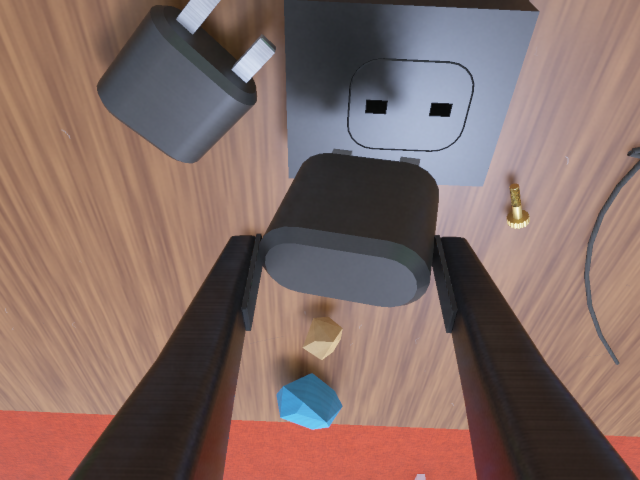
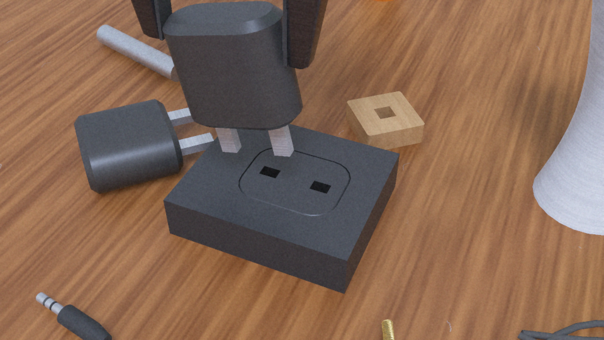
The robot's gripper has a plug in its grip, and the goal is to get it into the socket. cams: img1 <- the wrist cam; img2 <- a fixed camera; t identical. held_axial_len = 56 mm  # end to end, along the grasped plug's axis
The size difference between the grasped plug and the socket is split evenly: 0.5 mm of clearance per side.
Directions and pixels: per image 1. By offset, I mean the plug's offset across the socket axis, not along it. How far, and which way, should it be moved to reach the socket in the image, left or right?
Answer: 13.0 mm right
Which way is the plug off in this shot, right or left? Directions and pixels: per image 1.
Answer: It's off to the left.
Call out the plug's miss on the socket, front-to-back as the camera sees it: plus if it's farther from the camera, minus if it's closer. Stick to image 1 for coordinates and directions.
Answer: +5.9 mm
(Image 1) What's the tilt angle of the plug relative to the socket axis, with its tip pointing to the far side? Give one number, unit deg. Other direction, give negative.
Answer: 4
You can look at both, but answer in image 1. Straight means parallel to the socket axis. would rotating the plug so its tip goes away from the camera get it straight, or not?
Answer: no
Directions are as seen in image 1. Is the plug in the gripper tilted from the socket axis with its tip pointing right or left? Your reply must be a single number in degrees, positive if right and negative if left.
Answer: 12
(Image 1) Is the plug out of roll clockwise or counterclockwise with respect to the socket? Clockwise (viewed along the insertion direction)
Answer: counterclockwise
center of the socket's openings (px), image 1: [408, 108]
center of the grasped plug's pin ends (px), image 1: [376, 158]
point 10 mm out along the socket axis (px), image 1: [411, 122]
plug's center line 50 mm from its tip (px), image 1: [343, 260]
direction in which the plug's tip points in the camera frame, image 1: [0.24, -0.65, 0.73]
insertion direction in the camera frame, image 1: [0.02, -0.69, 0.73]
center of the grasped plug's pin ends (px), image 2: [258, 152]
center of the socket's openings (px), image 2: [294, 179]
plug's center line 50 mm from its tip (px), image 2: [223, 28]
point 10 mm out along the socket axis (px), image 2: [294, 160]
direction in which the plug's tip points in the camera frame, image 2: [0.19, 0.80, 0.57]
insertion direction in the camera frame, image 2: [0.00, 0.75, 0.67]
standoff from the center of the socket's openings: 17.6 mm
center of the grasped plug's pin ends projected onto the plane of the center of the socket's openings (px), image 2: [259, 186]
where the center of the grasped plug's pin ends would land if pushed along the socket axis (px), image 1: [373, 130]
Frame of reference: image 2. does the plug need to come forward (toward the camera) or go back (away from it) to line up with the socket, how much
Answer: back, 3.3 mm
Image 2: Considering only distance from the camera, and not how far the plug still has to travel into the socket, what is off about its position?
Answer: It is too close to the camera
